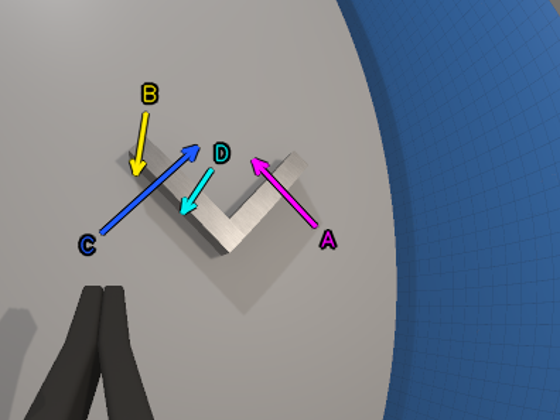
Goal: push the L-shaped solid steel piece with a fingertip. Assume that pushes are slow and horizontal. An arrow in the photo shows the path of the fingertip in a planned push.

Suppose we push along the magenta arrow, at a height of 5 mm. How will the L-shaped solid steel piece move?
It slides, and turns counterclockwise by about 30° (seen from above).
